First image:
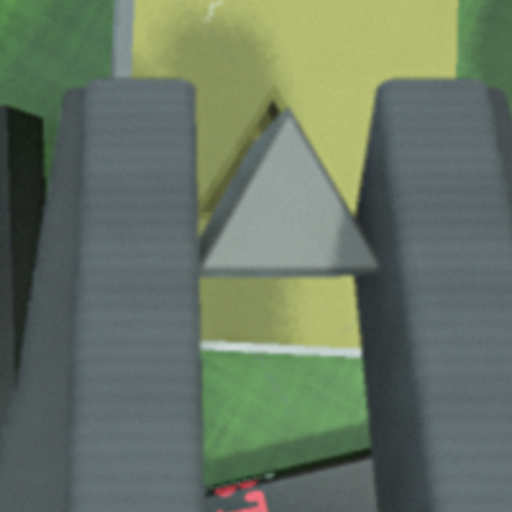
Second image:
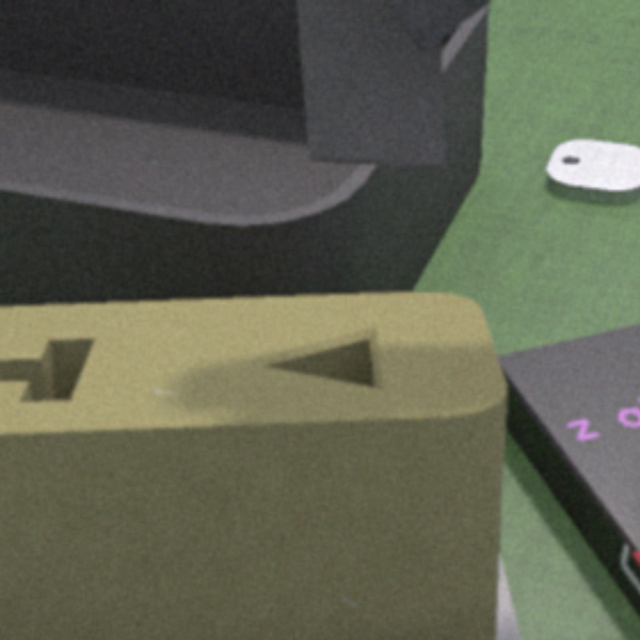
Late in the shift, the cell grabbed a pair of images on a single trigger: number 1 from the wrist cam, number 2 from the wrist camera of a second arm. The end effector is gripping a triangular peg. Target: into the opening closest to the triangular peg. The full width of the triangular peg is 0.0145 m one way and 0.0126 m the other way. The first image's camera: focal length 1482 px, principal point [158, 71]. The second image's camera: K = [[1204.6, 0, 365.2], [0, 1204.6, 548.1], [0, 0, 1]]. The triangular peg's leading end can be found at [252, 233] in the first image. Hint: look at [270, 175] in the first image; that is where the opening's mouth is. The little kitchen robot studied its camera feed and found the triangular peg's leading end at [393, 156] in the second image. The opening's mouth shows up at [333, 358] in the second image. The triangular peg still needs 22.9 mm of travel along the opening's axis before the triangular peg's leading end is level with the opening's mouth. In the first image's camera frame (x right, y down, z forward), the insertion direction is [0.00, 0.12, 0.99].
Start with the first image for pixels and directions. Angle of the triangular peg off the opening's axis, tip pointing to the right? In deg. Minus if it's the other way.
-2

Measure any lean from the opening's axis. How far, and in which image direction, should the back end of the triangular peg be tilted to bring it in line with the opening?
2° to the left

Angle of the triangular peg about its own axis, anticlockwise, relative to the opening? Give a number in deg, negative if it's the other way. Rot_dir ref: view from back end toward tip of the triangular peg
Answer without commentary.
3

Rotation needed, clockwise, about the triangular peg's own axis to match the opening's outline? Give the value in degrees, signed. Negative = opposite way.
3

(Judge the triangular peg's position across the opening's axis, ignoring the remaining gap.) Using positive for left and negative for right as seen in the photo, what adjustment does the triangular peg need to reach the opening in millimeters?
-4 mm

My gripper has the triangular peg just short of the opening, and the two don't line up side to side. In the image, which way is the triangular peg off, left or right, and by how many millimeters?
Left, 4 mm

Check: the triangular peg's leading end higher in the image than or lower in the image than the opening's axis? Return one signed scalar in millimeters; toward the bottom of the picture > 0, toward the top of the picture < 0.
7

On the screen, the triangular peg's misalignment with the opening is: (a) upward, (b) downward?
(b) downward

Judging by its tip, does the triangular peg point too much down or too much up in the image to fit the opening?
down
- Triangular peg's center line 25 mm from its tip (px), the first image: [283, 219]
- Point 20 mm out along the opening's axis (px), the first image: [286, 164]
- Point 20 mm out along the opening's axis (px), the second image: [326, 178]
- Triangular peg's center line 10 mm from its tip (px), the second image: [388, 49]
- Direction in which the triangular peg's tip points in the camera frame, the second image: [0.06, 0.86, 0.50]
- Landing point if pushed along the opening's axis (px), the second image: [395, 367]
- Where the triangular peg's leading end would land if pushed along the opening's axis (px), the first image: [239, 236]
